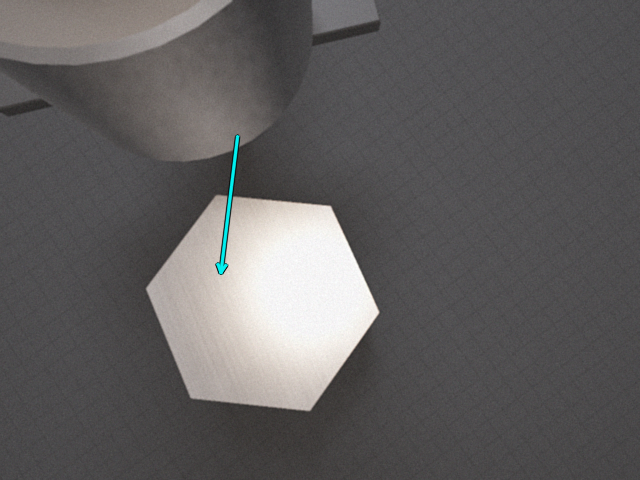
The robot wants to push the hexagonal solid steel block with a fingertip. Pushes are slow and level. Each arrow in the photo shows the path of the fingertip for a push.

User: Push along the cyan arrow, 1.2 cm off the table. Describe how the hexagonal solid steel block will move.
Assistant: It slides, and turns counterclockwise by about 25° (seen from above).

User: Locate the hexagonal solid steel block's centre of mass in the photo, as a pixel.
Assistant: (268, 298)
